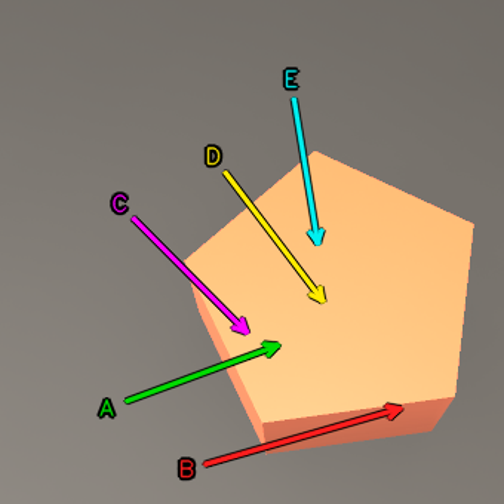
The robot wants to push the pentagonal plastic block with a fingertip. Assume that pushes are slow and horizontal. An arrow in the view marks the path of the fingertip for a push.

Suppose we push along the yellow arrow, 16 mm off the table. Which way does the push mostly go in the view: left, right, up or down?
down

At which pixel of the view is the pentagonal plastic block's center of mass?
(334, 312)

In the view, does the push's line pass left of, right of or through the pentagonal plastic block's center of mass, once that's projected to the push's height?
Through it

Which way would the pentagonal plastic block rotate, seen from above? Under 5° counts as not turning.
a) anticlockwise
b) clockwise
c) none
c
